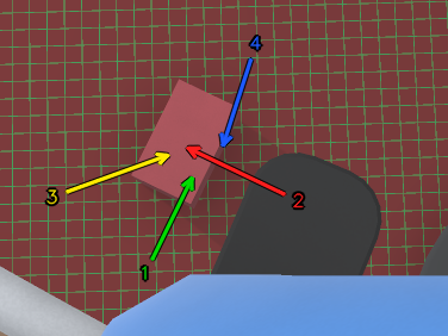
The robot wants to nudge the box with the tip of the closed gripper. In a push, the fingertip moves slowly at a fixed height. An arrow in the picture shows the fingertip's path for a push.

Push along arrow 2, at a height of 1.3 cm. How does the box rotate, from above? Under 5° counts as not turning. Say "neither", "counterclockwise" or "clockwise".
neither
